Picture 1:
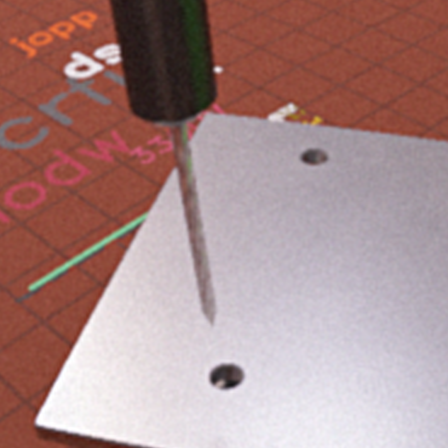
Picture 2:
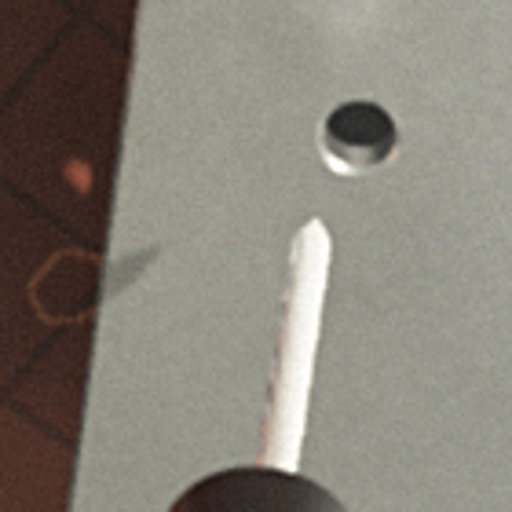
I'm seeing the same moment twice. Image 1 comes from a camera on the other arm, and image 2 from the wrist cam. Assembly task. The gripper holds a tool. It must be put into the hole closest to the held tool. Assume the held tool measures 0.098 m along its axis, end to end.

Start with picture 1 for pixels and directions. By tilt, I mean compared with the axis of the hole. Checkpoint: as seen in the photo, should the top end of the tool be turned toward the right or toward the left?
right
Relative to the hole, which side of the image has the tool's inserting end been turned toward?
Right
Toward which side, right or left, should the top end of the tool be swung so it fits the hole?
right
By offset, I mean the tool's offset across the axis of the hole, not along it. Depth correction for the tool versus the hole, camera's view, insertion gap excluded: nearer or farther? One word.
farther
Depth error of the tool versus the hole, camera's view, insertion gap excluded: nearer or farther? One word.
nearer
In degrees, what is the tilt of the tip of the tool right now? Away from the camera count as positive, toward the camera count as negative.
+2°
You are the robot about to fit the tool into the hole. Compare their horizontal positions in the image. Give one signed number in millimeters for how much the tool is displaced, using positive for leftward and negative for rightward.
+1 mm
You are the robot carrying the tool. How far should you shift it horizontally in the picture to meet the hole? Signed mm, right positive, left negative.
+1 mm
